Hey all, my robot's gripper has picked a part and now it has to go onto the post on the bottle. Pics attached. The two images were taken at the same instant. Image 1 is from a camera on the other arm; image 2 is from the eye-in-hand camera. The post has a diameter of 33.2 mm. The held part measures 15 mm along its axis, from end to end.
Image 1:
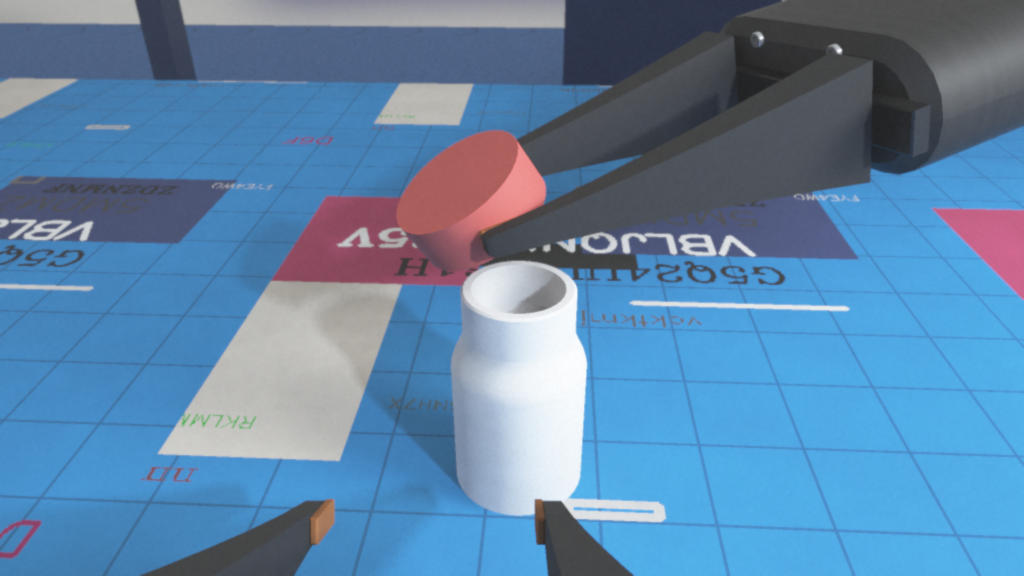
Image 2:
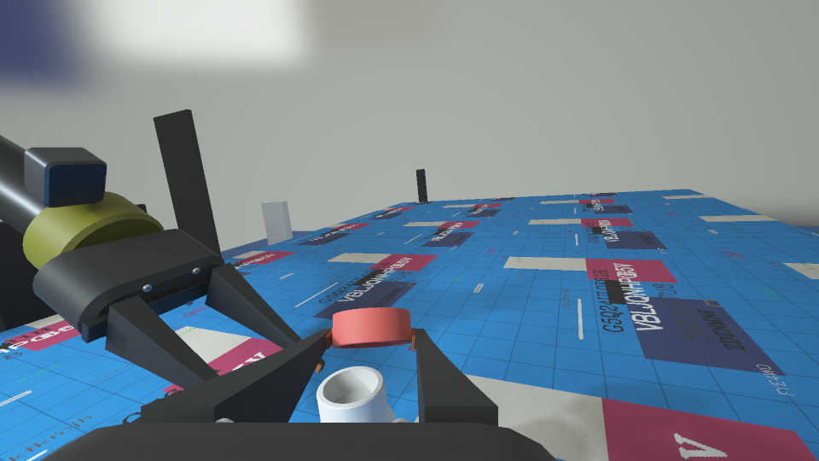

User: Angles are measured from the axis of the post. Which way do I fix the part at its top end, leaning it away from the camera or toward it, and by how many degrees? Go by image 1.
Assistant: Away from the camera, 11.6°
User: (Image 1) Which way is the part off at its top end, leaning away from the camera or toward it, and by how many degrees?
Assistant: Toward the camera, 11.6°
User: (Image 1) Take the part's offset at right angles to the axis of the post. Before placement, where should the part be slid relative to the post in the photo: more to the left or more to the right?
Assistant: It should be slid more to the right.
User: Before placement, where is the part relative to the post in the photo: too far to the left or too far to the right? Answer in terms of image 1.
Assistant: It's too far to the left.
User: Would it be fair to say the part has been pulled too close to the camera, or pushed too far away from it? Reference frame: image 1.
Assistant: pushed
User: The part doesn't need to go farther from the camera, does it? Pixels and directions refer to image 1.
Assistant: No, it doesn't.
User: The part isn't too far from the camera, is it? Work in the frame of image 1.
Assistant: Yes, it is.
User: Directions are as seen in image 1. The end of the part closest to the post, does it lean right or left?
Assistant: It leans right.
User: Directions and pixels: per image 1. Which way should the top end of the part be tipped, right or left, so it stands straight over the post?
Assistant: It should be tipped right.
